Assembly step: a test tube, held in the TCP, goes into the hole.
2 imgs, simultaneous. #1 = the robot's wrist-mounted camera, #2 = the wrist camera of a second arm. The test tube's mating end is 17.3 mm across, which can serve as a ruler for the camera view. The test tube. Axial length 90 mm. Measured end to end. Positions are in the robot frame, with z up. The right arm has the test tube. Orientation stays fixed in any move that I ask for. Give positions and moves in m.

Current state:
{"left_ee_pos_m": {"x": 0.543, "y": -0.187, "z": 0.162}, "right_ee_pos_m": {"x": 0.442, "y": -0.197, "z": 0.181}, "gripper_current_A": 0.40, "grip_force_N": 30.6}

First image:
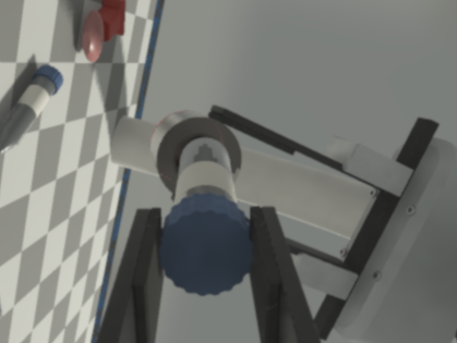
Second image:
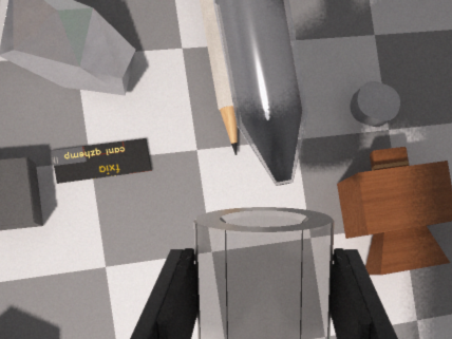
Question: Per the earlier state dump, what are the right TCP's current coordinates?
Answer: {"x": 0.442, "y": -0.197, "z": 0.181}
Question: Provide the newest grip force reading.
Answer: 30.6 N
